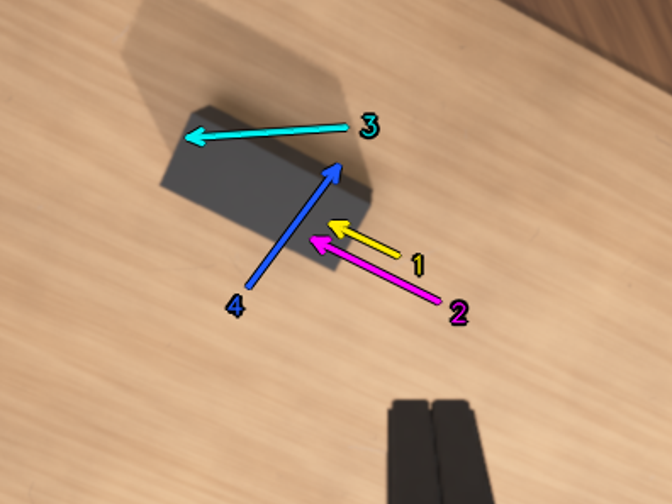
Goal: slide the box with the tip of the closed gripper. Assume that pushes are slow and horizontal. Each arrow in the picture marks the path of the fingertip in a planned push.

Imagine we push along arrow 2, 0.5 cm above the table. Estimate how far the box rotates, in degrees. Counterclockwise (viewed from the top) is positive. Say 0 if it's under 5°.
-12
